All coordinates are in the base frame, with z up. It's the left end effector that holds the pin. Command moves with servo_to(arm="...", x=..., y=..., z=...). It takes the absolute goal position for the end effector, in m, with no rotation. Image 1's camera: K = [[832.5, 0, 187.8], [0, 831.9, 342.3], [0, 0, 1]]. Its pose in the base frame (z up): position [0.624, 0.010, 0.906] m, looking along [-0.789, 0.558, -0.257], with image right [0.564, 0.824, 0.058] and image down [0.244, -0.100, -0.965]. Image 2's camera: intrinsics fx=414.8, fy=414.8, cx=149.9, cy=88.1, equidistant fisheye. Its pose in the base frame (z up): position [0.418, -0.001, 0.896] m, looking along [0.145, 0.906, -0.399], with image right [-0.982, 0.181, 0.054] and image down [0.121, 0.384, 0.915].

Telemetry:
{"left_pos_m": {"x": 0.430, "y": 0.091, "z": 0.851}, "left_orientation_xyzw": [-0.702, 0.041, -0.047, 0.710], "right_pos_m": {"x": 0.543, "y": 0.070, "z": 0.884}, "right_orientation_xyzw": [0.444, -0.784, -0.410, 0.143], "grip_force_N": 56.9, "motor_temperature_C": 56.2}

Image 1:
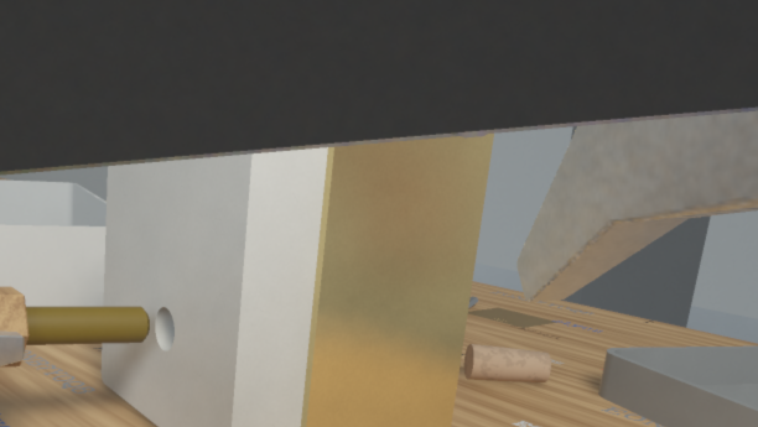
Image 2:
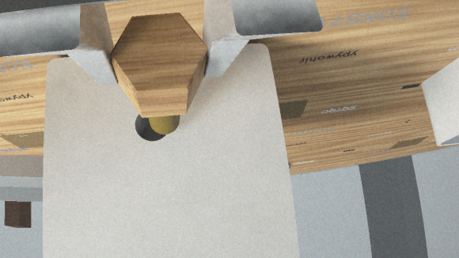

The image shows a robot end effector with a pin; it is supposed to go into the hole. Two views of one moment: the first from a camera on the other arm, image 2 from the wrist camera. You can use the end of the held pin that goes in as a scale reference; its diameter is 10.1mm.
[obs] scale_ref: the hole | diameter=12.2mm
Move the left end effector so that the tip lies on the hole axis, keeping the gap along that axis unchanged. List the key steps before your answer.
Now at {"x": 0.430, "y": 0.091, "z": 0.851}
Move by {"x": 0.004, "y": -0.001, "z": -0.001}
x: 0.430 + 0.004 = 0.434
y: 0.091 - 0.001 = 0.090
z: 0.851 - 0.001 = 0.850
=> servo_to(arm="left", x=0.434, y=0.090, z=0.850)
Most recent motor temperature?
56.2 C
